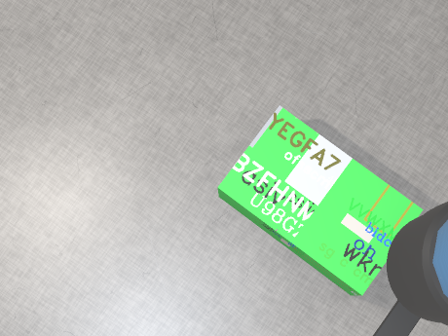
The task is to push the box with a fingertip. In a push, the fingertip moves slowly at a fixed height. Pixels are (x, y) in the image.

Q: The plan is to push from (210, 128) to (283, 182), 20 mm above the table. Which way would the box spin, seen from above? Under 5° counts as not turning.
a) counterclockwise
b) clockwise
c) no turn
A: c
